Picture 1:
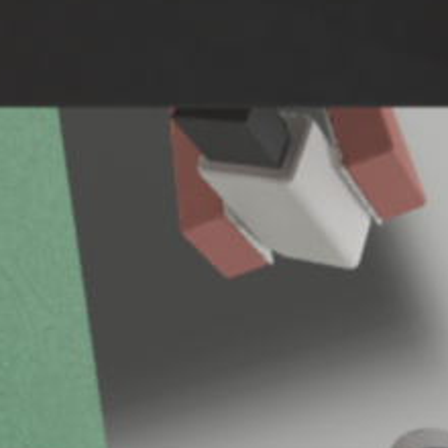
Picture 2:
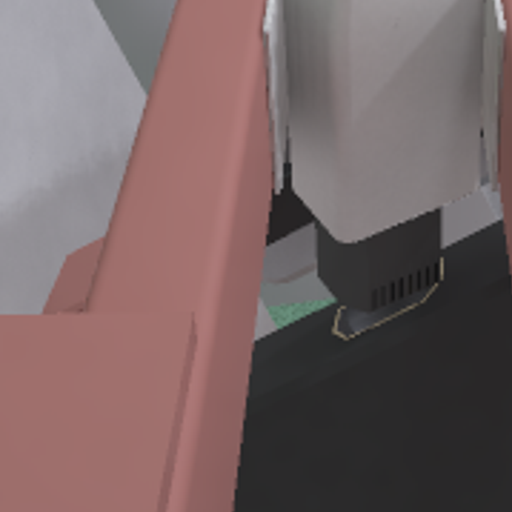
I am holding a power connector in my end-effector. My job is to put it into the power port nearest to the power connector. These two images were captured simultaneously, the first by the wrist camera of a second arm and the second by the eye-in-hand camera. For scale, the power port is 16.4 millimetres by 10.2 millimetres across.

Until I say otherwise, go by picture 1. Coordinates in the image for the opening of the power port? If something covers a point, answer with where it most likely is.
(204, 80)
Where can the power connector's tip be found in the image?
(215, 96)
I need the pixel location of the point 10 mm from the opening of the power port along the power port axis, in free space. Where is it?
(203, 131)
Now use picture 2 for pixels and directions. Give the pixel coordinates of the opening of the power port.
(387, 301)
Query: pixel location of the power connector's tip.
(386, 277)
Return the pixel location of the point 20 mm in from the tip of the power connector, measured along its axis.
(385, 158)
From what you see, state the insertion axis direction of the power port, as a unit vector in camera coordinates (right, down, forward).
[0.48, 0.86, 0.17]
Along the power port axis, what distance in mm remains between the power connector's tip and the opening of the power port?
3.9 mm
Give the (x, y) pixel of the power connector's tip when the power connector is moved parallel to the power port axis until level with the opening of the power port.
(400, 300)
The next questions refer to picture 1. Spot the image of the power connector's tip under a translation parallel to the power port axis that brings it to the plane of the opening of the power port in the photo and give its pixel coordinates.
(216, 76)
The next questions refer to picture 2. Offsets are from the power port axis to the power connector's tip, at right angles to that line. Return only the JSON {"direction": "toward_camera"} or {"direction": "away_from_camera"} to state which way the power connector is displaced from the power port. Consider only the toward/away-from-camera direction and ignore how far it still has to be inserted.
{"direction": "toward_camera"}
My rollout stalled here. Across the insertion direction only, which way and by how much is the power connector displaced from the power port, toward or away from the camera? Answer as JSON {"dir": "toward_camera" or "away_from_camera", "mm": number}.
{"dir": "toward_camera", "mm": 2.1}
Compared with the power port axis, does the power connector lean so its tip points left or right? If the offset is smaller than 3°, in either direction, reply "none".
left
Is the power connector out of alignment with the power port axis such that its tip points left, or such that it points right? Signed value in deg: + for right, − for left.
-22
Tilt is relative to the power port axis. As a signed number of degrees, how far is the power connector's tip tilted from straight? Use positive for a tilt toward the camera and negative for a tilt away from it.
-27°
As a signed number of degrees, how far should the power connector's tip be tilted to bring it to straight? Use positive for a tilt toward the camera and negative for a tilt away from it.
+27°
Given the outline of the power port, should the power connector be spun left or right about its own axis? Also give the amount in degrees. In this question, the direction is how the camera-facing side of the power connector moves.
31° left
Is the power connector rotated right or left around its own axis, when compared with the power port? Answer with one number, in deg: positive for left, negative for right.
-31
